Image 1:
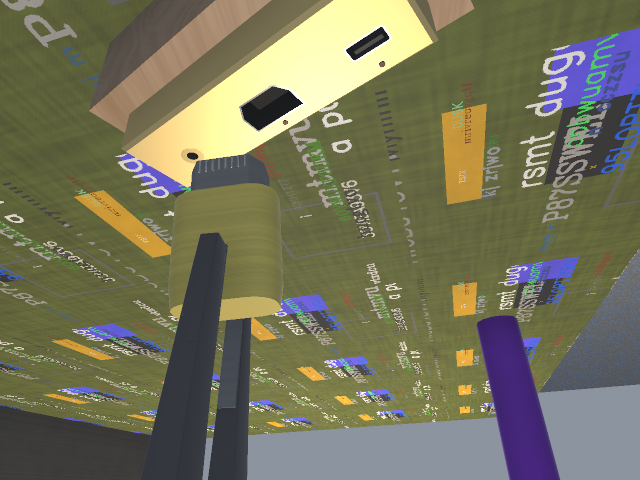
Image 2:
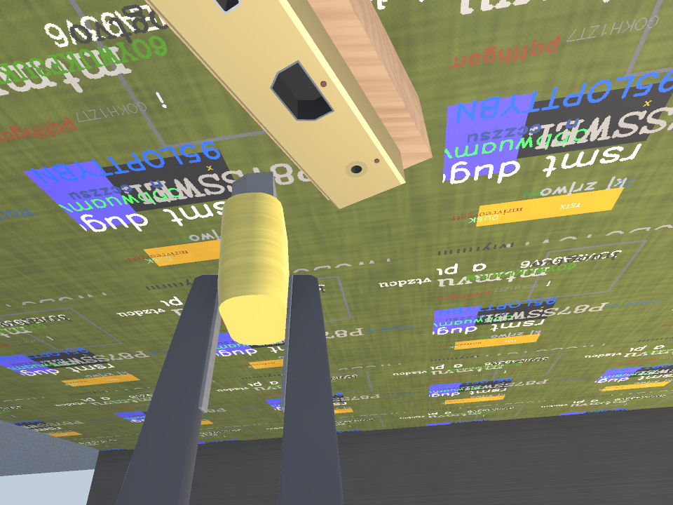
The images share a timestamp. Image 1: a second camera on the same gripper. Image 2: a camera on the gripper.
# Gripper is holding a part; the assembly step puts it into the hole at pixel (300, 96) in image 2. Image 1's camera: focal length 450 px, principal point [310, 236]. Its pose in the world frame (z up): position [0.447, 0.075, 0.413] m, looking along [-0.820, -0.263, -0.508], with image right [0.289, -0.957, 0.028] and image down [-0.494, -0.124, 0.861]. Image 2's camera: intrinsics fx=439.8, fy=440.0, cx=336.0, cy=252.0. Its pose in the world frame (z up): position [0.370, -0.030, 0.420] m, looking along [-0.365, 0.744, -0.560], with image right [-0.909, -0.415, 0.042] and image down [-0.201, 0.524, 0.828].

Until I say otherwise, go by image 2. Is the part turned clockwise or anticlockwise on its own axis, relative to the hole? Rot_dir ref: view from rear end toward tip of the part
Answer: clockwise
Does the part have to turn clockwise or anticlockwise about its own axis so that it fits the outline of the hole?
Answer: anticlockwise
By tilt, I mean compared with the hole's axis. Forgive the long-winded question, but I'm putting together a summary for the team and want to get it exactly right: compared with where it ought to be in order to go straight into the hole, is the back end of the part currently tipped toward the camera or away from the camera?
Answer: Toward
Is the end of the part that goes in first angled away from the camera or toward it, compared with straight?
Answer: away
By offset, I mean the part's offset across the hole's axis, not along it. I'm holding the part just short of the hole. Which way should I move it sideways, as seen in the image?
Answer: Right.
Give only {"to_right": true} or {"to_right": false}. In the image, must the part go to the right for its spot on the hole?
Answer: {"to_right": true}
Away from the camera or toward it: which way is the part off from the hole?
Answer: away
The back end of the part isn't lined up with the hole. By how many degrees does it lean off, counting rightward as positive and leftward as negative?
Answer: +3.1°
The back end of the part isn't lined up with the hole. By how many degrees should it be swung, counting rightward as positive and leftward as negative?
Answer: -3.1°
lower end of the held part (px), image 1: [228, 169]
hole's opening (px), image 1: [268, 107]
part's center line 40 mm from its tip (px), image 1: [226, 308]
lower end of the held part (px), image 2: [257, 197]
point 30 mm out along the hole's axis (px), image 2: [299, 162]
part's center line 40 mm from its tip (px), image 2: [256, 320]
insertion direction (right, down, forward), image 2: [-0.04, -0.83, 0.56]
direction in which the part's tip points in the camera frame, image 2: [-0.10, -0.81, 0.58]
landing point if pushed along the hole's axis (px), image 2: [263, 116]
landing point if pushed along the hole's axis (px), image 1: [236, 79]
